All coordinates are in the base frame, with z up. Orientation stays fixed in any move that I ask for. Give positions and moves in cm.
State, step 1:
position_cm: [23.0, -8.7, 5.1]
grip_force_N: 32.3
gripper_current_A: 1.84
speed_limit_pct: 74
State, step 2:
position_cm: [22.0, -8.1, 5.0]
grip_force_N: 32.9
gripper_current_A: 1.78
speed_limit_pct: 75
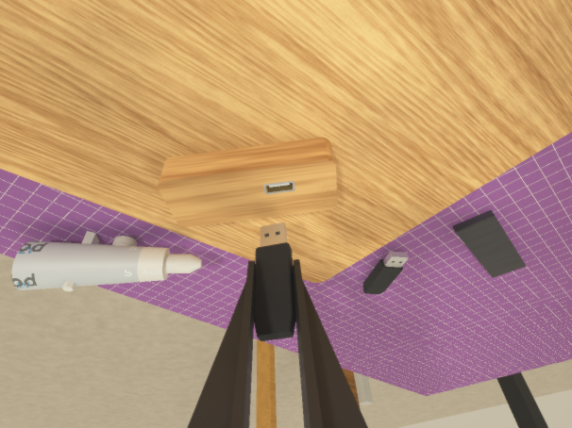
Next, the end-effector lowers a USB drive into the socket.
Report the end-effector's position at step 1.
[23.0, -8.7, 5.1]

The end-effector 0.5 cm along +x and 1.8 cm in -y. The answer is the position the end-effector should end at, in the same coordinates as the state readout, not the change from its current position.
[22.5, -9.9, 5.0]
